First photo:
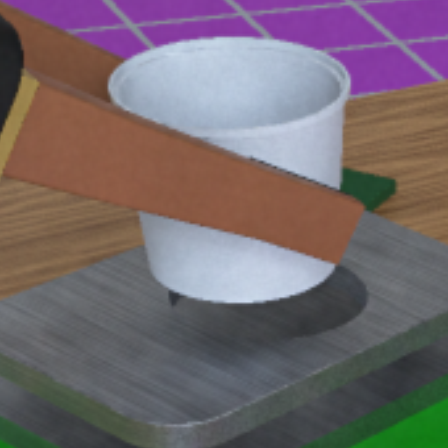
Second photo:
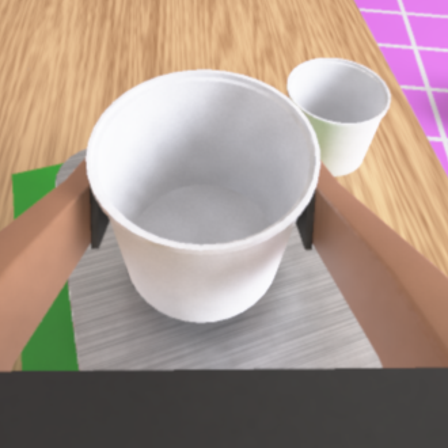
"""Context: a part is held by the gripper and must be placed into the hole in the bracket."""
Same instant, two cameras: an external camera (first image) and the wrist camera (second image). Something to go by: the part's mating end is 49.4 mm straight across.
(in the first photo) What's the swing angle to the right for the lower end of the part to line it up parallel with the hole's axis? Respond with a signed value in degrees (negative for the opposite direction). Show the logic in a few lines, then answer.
Lower end at [243, 259]
30 mm back along its center line: [235, 153]
If it were straight, that would be at [240, 152]
The difference has a component of 5.0 px to the left
At about 3.94 px/mm, that's 5.0 / 3.94 = 1.3 mm
Its tail end leans asin(1.3 / 30) = 2° that way, so its lower end points to the right
Answer: -2

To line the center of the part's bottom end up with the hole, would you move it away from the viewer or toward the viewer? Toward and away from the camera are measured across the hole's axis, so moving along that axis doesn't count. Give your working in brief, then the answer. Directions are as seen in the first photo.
The first photo: lower end at [243, 259], hole at [268, 293]
The second photo: lower end at [203, 245], hole at [202, 246]
Let g be the gap along the axis, d the offset away from the first photo's camera, and s the offset to the right in the first photo
s ≈ -6.5 mm
In the first photo it looks 8.8 mm out along the axis: 0.9 g + 0.44 d = 8.8
In the second photo it looks 0.3 mm across the axis (right is positive): -0.9 d + 0.44 s = 0.3
Solving: g = 11.5 mm, d = -3.5 mm
Answer: Away

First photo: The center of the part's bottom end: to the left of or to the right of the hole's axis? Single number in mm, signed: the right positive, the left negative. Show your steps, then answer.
Lower end at [243, 259], hole at [268, 293]
Gap along the axis ≈ 11.6 mm
Pushed straight in, it lands at [244, 298]
Its miss has a component of 24.3 px to the left
Scale that way ≈ 3.76 px/mm
Offset = 24.3 / 3.76 = 6.5 mm
Answer: -6.5
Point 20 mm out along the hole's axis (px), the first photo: [267, 224]
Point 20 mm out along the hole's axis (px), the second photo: [203, 211]
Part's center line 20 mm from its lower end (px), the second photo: [203, 210]
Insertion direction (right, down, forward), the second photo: [-0.05, 0.77, 0.64]
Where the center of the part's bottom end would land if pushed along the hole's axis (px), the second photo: [202, 265]
